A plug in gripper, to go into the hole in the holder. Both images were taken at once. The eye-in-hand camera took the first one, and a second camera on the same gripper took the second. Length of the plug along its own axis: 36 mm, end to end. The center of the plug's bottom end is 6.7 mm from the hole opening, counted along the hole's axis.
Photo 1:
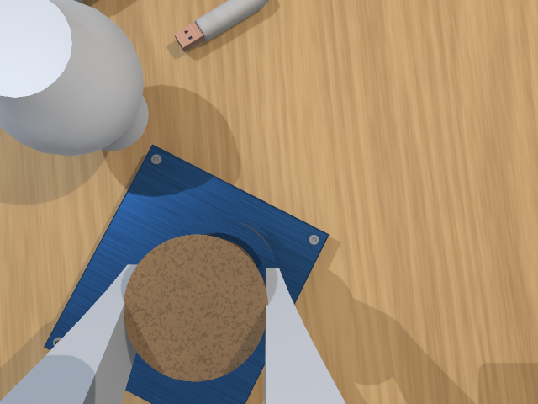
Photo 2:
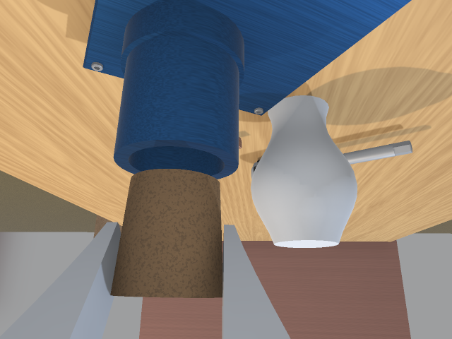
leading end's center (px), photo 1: (213, 285)
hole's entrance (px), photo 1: (216, 281)
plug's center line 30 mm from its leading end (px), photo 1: (199, 302)
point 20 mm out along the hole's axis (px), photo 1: (208, 291)
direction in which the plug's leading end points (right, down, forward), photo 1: [-0.01, 0.07, 1.00]
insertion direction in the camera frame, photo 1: [-0.01, 0.07, 1.00]
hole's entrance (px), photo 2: (177, 164)
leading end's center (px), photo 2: (176, 183)
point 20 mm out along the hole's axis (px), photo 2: (173, 222)
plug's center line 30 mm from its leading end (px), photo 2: (169, 276)
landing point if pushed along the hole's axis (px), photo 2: (177, 164)
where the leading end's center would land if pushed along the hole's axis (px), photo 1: (216, 282)
